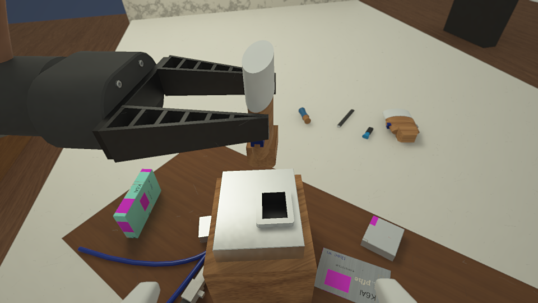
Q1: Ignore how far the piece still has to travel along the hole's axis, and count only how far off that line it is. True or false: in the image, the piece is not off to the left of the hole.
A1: False
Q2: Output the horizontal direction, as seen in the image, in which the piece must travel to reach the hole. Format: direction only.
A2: right
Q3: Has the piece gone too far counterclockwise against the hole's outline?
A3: No
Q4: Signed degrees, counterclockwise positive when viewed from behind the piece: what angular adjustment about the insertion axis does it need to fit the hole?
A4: +7.4
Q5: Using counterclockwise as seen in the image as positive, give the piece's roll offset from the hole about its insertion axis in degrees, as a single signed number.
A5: -7.4
